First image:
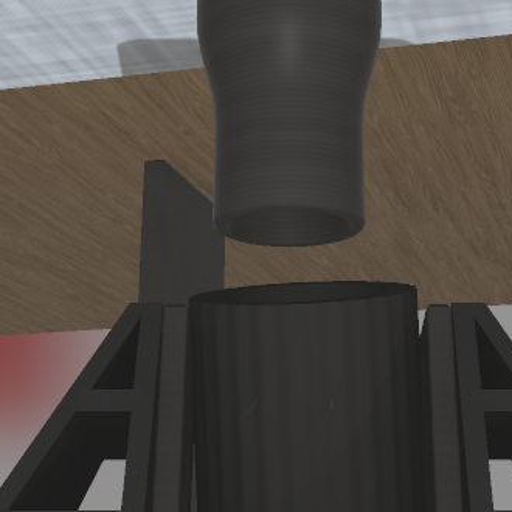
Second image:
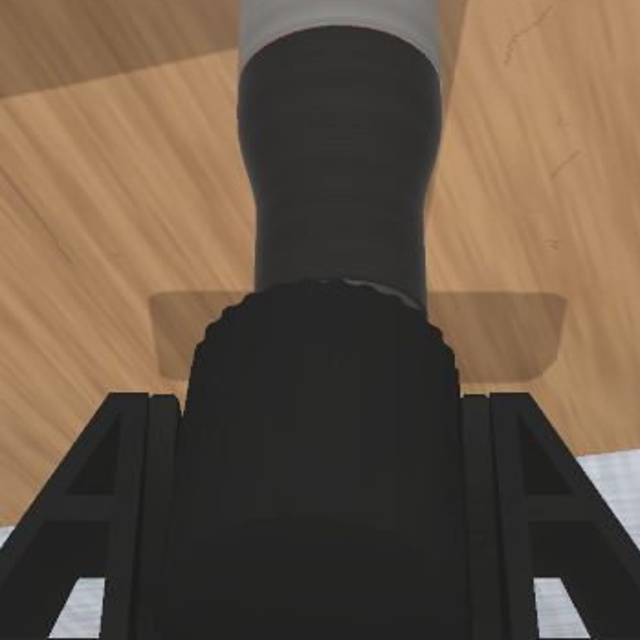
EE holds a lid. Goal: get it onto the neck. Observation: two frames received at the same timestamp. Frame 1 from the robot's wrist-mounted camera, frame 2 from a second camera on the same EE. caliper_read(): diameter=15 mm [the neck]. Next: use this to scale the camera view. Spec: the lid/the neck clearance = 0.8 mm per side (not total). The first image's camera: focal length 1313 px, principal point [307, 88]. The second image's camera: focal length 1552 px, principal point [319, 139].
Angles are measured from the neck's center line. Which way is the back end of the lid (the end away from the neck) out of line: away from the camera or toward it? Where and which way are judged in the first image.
Away from the camera
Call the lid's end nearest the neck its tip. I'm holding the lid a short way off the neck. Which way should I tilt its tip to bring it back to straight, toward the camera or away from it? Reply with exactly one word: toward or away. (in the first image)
away
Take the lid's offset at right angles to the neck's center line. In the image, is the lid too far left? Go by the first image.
No
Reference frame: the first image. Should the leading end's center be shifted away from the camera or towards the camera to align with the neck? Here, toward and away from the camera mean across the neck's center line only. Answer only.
Towards
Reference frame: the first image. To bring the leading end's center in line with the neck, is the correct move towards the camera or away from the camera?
Towards
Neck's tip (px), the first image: [289, 227]
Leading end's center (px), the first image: [302, 292]
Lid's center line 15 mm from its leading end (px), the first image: [309, 448]
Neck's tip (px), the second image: [340, 324]
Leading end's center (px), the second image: [324, 382]
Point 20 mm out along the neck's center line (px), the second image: [341, 549]
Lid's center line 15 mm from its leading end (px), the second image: [316, 522]
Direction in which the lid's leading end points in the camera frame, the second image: [0.05, -0.57, 0.82]
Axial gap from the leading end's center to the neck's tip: 6.1 mm
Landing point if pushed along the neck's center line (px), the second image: [325, 317]
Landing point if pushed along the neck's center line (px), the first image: [302, 230]
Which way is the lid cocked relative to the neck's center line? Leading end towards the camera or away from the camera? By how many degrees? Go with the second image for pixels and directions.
Away, 19°
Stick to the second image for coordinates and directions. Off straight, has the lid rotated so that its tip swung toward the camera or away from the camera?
Away from the camera
